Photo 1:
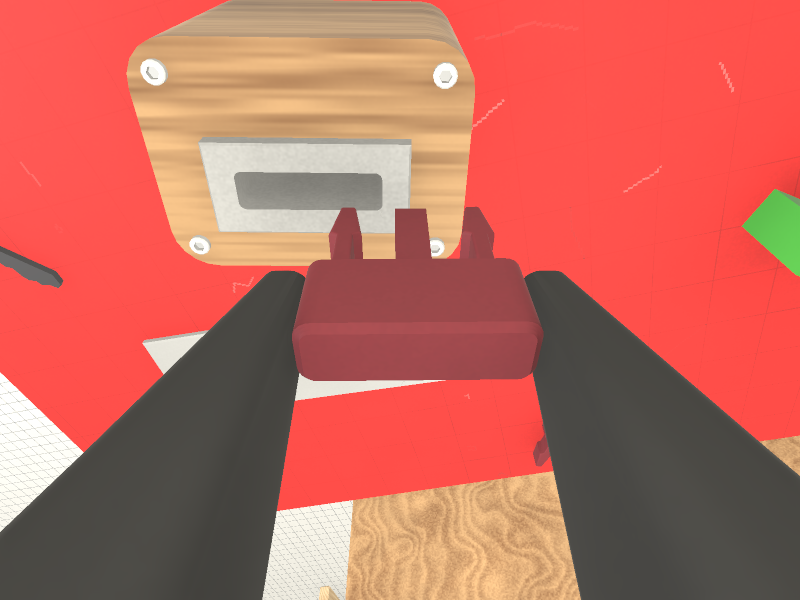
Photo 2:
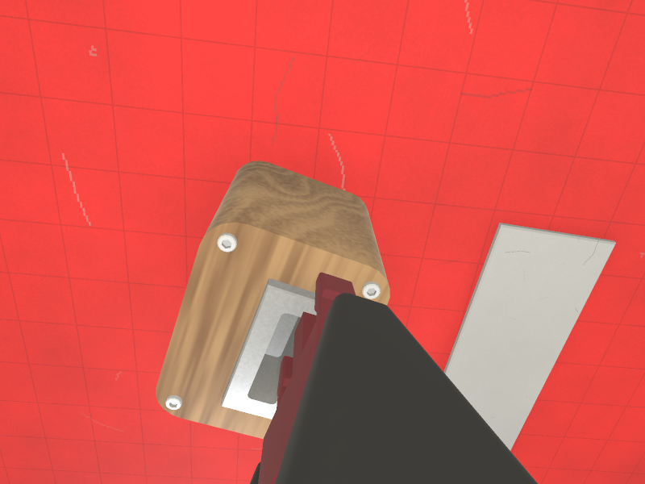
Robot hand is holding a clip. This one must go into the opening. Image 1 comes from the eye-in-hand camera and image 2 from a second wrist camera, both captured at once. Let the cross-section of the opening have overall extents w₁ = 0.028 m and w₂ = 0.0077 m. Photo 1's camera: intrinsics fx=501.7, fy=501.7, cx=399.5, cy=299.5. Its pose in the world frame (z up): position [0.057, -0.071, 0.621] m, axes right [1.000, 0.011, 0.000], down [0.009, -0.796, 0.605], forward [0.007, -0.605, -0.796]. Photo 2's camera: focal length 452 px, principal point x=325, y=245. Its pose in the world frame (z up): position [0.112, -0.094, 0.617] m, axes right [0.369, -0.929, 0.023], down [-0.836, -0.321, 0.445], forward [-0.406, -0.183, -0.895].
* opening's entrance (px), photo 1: x=309, y=191
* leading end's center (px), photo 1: x=410, y=224
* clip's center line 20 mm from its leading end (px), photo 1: x=413, y=290
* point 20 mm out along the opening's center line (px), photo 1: x=291, y=245
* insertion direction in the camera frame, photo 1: [0.00, -0.61, 0.80]
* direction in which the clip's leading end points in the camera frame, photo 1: [-0.01, -0.61, 0.80]
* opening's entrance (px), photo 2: x=278, y=361
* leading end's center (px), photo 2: x=314, y=325
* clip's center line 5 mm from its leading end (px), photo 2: x=315, y=340
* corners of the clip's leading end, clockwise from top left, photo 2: x=319, y=271, x=353, y=282, x=310, y=373, x=280, y=364
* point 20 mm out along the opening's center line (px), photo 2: x=271, y=427
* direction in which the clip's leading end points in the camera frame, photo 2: [-0.03, -0.43, 0.90]
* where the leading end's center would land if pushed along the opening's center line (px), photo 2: x=314, y=301
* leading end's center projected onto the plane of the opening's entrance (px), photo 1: x=409, y=202
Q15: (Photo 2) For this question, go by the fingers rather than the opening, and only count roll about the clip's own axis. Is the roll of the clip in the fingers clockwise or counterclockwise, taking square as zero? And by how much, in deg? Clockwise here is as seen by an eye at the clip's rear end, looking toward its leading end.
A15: 0.0°
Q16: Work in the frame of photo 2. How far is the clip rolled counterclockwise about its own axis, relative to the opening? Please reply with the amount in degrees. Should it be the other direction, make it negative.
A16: 0.6
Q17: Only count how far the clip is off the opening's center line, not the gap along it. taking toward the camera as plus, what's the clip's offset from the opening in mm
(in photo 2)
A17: +18 mm
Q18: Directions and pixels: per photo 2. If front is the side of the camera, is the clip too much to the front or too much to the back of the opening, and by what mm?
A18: Too much to the front, 18 mm.
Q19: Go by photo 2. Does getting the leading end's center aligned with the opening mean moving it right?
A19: no
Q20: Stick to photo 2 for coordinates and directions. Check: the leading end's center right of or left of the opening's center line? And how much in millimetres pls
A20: 8 mm right
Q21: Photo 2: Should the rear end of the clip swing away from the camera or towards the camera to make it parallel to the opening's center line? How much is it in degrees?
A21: 0.6° away
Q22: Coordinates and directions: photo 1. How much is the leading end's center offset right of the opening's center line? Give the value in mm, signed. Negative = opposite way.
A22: 19
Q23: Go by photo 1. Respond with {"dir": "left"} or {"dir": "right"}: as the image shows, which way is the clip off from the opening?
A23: {"dir": "right"}
